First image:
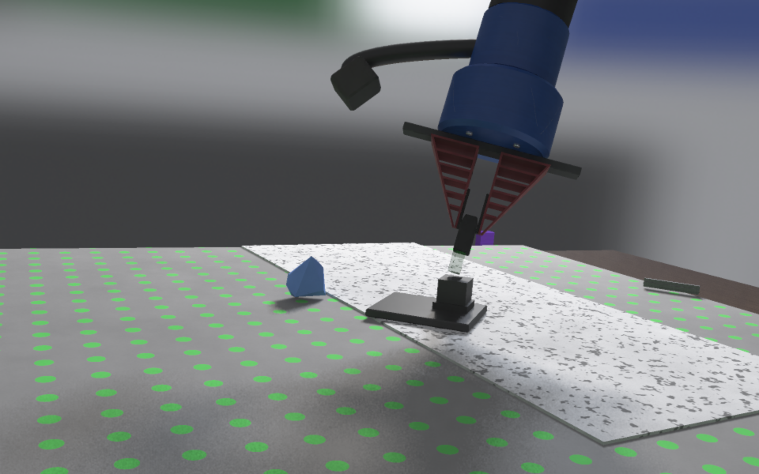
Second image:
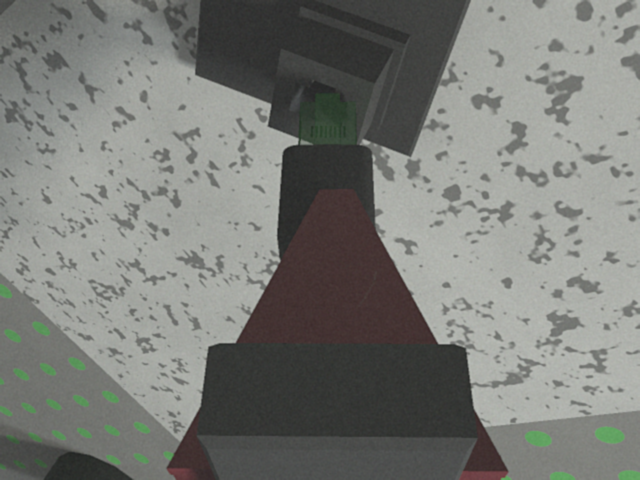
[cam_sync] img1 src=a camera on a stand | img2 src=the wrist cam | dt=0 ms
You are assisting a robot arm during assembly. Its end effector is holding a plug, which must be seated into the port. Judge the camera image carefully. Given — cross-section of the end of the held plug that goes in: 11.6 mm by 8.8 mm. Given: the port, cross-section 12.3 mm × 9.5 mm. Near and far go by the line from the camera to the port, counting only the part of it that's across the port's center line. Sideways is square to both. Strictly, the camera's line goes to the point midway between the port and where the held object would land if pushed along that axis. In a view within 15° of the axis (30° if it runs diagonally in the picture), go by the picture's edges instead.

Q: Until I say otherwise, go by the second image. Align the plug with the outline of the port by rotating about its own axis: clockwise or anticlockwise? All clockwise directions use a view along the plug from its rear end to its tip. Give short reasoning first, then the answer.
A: Across its tip, its midline runs from x=300, y=113 to x=355, y=112
Matched to the port, that would run from x=301, y=109 to x=354, y=116
So it's rolled about 11° anticlockwise
So: Clockwise
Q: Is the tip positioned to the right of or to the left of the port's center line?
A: Right
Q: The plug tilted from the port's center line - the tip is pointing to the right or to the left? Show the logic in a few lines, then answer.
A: Tip at x=328, y=112
20 mm back along its center line: x=327, y=183
If it were straight, that would be at x=294, y=165
The difference has a component of 37.1 px to the right
At about 5.19 px/mm, that's 37.1 / 5.19 = 7.1 mm
Its rear end leans asin(7.1 / 20) = 21° that way, so its tip points to the left
So: Left
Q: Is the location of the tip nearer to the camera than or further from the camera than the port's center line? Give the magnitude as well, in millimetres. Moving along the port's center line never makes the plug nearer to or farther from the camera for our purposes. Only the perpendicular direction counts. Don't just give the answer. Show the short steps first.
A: The second image: tip at x=328, y=112, port at x=318, y=106
The first image: tip at x=455, y=272, port at x=456, y=278
Let g be the gap along the axis, d the offset away from the second image's camera, and s the offset to the right in the second image
s ≈ 2.6 mm
In the second image it looks -0.1 mm out along the axis: 0.59 g + 0.81 d - 0.01 s = -0.1
In the first image it looks 3.9 mm out along the axis: 0.98 g - 0.09 d + 0.17 s = 3.9
Solving: g = 3.3 mm, d = -2.5 mm
So: Nearer, 2.5 mm
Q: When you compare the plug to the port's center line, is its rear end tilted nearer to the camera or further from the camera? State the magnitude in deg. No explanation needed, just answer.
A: Further, 1°
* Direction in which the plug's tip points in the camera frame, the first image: [-0.29, 0.95, -0.14]
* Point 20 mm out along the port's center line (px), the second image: x=284, y=156
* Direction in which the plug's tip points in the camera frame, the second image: [0.02, -0.80, 0.60]
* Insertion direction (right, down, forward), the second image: [0.33, -0.64, 0.70]
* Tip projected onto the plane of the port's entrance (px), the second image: x=333, y=105
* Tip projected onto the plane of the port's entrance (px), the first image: x=454, y=277
